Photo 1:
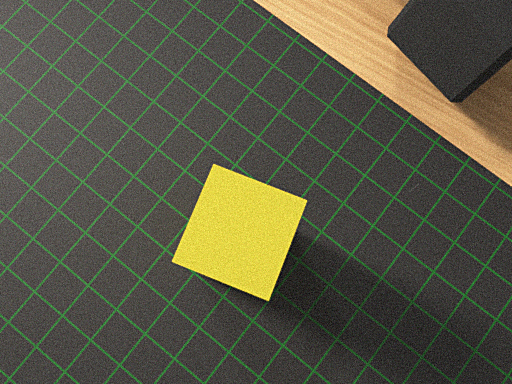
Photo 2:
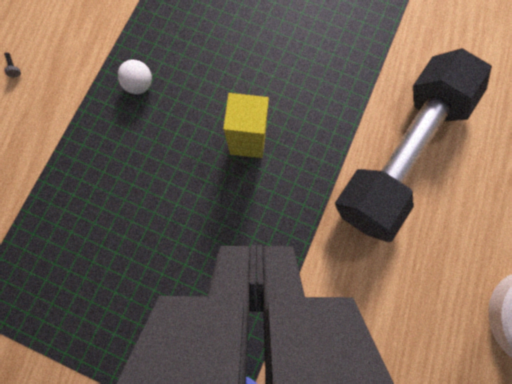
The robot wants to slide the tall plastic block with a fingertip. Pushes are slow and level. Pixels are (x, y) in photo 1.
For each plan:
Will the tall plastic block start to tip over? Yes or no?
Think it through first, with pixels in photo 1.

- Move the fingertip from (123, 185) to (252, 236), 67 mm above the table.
Center of mass: (242, 241)
The push is 67 mm up, and the edge of the base is 16 mm past the center of mass.
Tipping takes table friction over about 0.2, and most tables have more.
Answer: Yes
